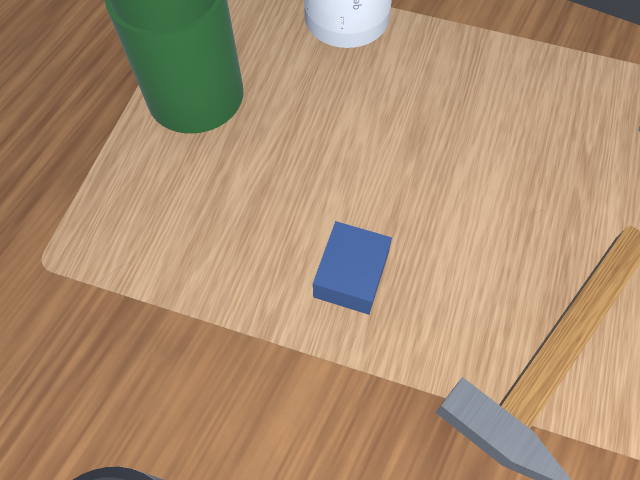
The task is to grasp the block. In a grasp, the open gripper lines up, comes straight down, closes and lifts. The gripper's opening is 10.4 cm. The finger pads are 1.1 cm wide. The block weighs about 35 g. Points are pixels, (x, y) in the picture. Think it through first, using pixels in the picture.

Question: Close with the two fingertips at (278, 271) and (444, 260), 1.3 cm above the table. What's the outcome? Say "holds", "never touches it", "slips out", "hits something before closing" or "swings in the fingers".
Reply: Way in: clear.
The fingers overlap it by 1.1 cm from their tips.
Width at the pads: 4.2 cm
Once gripped, the pads press on it about 20° from head-on.
Weight: about 35 g
Center of mass: (352, 267), 0.0 cm horizontally from the middle of where it's gripped
The pads can hold that.
Answer: holds
